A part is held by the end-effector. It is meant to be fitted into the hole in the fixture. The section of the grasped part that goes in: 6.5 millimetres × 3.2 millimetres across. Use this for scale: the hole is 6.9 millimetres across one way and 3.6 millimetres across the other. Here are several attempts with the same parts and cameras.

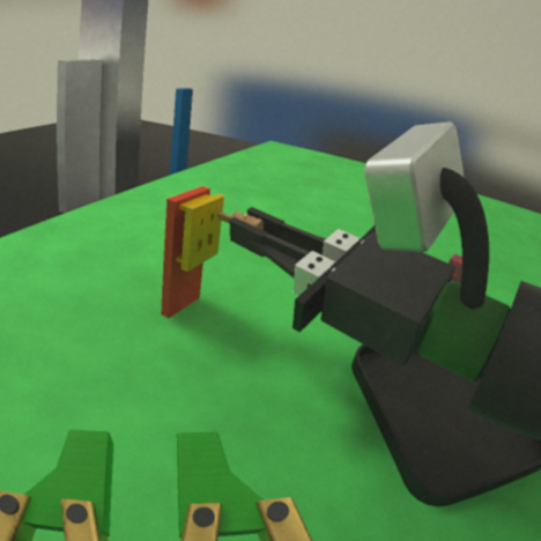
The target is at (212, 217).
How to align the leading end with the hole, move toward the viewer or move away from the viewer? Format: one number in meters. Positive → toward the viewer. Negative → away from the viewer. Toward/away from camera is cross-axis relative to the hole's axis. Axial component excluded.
0.0067

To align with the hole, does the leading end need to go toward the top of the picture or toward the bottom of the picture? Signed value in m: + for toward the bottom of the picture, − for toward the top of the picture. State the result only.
0.0029
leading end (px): (219, 215)

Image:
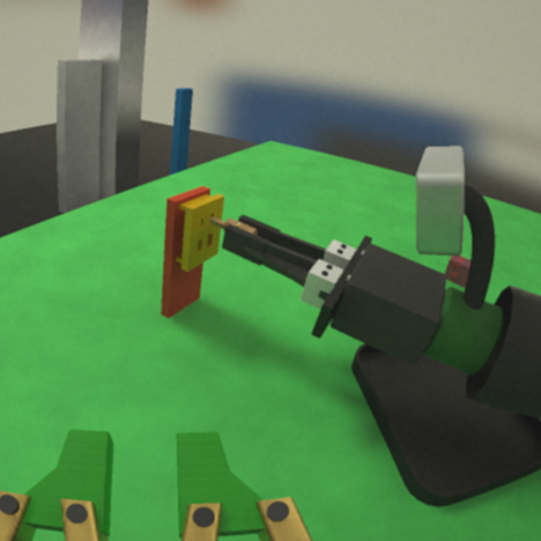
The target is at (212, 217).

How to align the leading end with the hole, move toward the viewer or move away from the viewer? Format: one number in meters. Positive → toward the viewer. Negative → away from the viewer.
-0.0039

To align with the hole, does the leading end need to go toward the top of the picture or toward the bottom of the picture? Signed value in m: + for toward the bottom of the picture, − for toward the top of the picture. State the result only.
-0.0020
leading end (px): (211, 219)

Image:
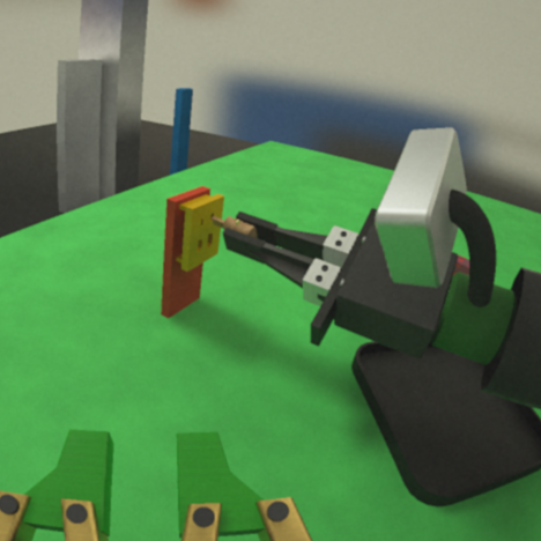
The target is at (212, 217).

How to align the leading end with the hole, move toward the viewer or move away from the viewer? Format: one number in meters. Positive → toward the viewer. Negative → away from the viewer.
-0.0017

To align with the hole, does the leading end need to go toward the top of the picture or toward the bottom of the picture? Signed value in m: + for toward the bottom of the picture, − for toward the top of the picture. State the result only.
-0.0015
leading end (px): (213, 219)

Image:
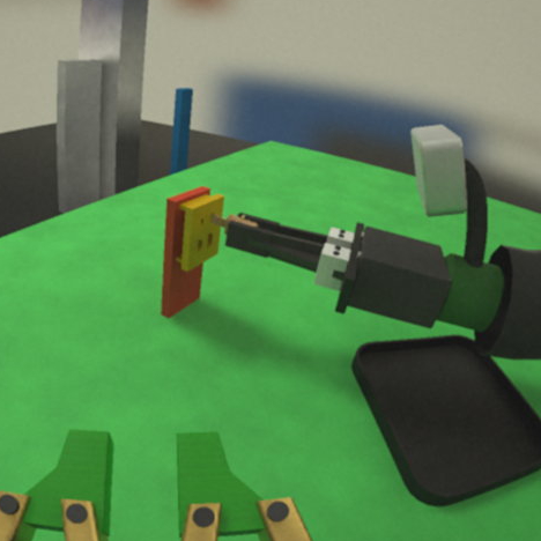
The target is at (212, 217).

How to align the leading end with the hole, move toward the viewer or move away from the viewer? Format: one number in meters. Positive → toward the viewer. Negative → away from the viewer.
-0.0012

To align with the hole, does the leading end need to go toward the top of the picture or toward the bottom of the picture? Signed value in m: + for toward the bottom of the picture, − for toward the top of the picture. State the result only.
-0.0004
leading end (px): (212, 217)

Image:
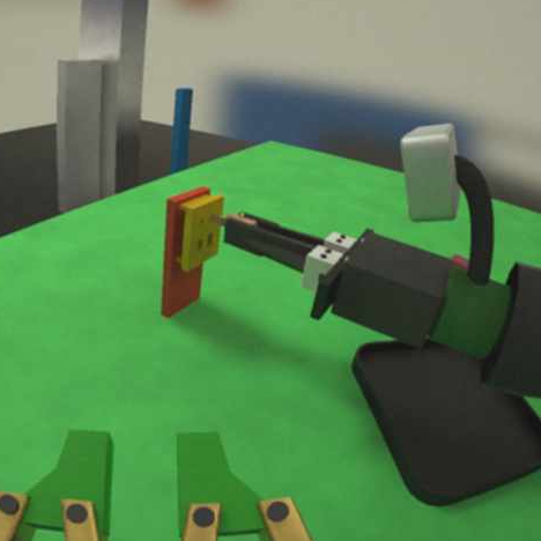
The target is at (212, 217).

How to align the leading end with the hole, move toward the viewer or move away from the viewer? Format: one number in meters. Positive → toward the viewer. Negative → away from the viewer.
0.0000

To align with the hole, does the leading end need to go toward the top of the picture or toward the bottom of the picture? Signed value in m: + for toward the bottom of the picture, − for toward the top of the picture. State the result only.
0.0000
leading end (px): (212, 217)

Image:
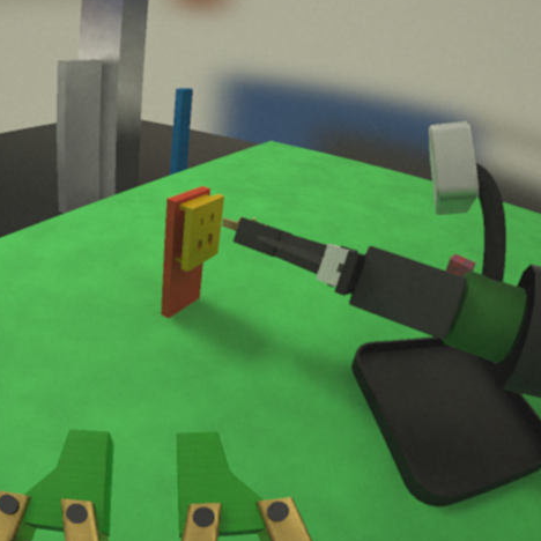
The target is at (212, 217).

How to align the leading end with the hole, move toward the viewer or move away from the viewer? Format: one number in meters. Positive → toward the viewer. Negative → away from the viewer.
0.0001

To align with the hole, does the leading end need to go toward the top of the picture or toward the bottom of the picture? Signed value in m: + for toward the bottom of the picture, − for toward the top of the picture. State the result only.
-0.0001
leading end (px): (223, 221)

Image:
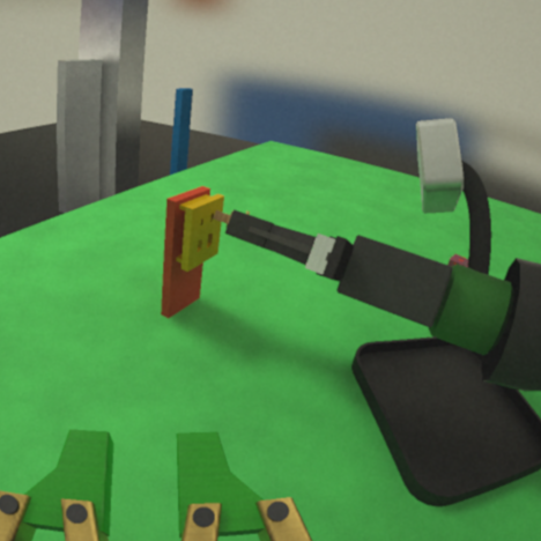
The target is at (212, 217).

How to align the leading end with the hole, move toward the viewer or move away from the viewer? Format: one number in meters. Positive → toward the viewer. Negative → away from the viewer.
0.0024

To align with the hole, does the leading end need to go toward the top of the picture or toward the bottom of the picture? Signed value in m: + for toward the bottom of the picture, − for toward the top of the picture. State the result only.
0.0023
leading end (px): (215, 214)

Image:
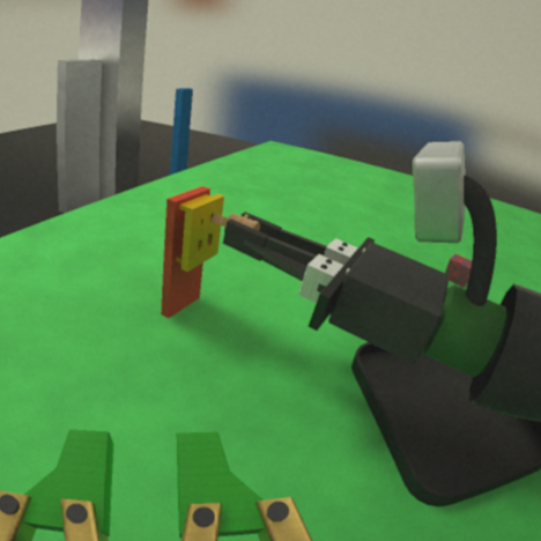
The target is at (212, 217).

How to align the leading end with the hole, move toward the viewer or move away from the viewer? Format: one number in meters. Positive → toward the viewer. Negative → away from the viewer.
-0.0014
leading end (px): (213, 217)
